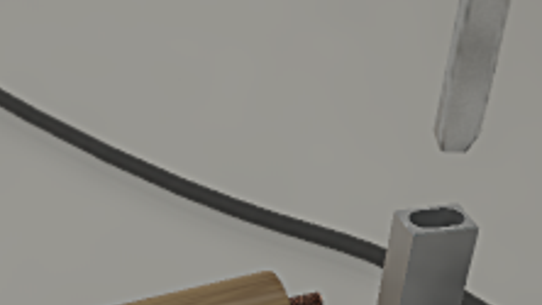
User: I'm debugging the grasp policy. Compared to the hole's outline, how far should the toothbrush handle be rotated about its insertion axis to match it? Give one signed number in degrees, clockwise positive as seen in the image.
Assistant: -13°

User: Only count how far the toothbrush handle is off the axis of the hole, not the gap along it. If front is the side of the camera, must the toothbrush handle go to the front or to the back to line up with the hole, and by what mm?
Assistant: To the back, 2.3 mm.

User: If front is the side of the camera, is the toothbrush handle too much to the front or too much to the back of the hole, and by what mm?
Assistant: Too much to the front, 2.3 mm.
